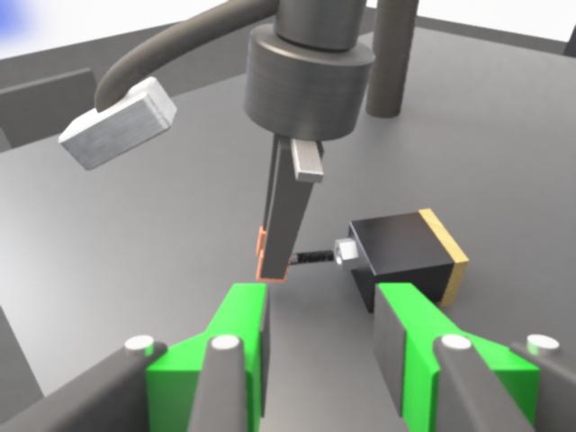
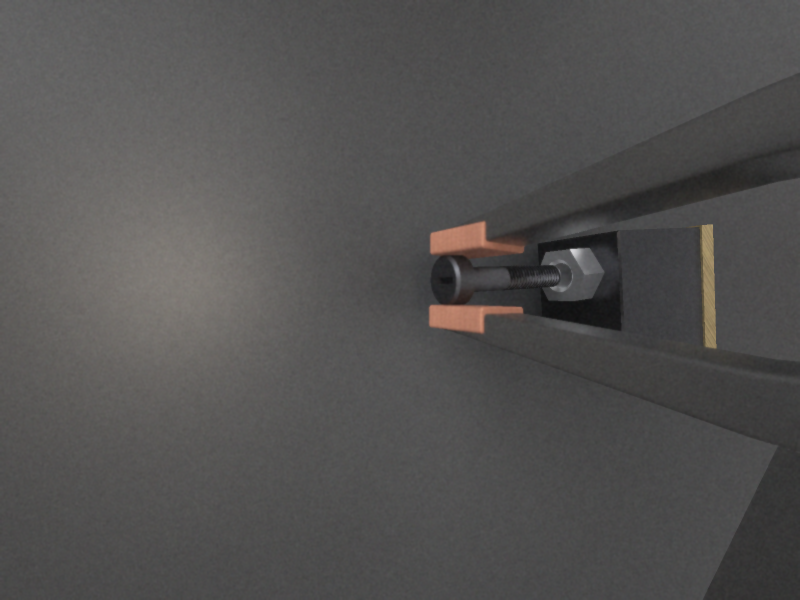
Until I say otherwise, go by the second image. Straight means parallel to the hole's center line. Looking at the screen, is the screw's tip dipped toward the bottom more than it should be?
Yes
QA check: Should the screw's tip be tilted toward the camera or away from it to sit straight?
The tip should be tilted 2.1° toward the camera.
